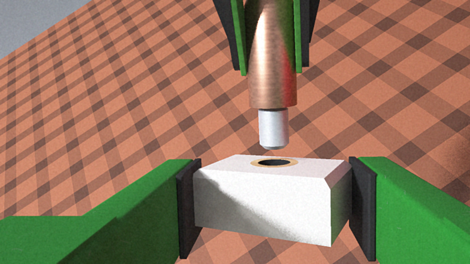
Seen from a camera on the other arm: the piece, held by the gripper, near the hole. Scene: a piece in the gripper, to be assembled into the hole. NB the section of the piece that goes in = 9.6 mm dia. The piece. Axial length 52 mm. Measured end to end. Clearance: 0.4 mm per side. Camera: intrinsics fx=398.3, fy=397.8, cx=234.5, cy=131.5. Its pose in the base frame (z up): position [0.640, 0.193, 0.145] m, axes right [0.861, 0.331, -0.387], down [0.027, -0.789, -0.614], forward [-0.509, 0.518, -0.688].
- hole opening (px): (274,162)
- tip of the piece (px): (274,147)
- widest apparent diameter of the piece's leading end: 21 px
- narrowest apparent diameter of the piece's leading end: 5 px
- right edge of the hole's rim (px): (290,162)
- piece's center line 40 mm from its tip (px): (269,20)
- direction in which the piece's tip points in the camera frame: [0.06, 0.98, 0.20]
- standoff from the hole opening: 4 mm
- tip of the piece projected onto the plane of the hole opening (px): (274,159)
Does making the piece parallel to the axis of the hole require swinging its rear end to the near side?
no
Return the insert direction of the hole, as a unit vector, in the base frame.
[0.00, -0.70, -0.71]
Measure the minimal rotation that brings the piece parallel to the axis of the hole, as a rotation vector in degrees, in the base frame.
[-4, -1, 1]
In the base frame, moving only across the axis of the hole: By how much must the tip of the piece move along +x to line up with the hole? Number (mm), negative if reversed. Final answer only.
2
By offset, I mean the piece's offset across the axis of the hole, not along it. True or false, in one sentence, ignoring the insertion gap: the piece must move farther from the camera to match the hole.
False, it must not move farther from the camera.
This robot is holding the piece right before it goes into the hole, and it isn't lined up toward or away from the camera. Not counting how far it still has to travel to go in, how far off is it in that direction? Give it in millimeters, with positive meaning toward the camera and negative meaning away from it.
-4 mm
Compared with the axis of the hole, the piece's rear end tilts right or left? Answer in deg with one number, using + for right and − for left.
0
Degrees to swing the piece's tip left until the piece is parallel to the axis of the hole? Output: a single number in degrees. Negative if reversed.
0
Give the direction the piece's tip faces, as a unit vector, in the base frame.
[-0.03, -0.65, -0.76]
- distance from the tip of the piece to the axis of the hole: 4 mm
